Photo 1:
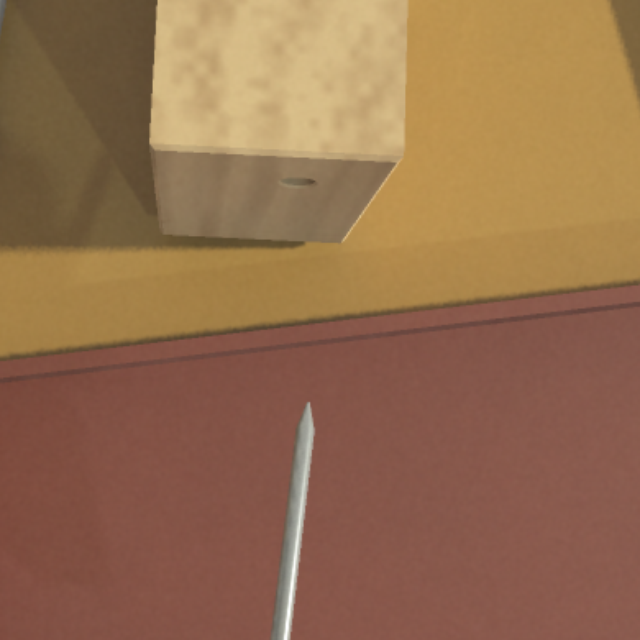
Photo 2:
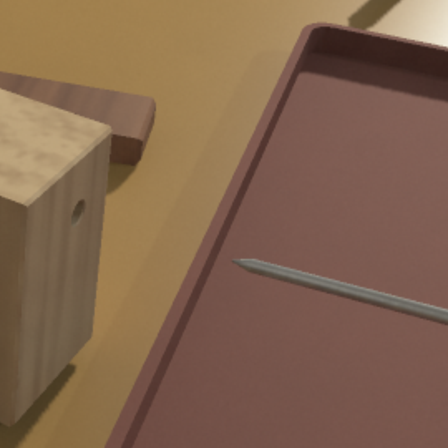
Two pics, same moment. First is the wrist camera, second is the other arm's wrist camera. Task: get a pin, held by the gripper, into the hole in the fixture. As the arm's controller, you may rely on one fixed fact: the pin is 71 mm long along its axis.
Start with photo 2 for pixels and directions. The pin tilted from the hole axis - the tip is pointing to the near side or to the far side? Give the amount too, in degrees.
11.2 degrees to the far side

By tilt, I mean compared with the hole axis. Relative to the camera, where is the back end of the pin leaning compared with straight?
Toward the camera
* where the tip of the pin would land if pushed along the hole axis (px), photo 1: (316, 183)
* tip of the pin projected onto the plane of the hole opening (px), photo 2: (84, 205)
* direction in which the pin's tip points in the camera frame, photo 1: [0.15, -0.94, 0.31]
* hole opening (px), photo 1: (297, 183)
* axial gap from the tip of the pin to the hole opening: 27.4 mm
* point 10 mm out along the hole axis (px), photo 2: (130, 232)

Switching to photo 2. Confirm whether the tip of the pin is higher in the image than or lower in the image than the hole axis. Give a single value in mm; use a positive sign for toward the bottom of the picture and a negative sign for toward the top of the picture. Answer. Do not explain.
-1.5

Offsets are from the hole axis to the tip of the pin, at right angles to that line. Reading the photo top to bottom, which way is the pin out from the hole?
Toward the top
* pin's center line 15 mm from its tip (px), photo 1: (293, 525)

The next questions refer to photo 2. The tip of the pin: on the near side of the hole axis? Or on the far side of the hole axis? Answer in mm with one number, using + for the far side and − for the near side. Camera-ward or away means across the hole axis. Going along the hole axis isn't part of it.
1.7

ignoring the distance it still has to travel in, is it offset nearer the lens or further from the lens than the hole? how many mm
further from the lens, 1.7 mm
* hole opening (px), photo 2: (78, 213)
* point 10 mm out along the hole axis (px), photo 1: (294, 261)

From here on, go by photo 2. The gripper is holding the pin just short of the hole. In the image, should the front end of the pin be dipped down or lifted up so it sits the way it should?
up

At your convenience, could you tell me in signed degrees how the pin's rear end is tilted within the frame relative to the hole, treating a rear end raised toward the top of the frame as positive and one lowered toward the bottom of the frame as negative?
+5.0°
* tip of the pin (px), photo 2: (232, 260)
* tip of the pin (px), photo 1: (308, 402)
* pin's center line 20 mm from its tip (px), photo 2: (347, 291)
